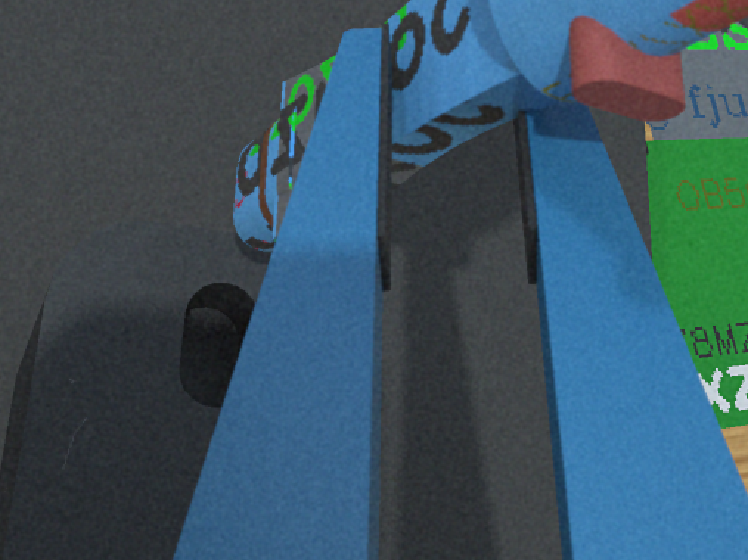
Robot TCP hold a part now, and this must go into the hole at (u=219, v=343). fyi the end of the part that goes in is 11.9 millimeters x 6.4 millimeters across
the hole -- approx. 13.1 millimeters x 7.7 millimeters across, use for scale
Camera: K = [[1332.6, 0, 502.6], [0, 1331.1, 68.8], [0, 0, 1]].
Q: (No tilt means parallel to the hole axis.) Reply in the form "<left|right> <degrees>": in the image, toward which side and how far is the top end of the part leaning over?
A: right 12

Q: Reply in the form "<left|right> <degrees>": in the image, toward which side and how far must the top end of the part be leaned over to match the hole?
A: left 12

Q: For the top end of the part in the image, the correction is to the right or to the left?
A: left

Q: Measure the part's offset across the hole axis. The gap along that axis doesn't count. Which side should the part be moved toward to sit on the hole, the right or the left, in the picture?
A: left

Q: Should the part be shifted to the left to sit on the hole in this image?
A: Yes

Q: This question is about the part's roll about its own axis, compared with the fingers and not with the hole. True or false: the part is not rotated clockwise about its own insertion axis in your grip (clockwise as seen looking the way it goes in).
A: False

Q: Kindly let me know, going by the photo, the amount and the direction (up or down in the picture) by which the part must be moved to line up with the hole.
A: Down, 12 mm
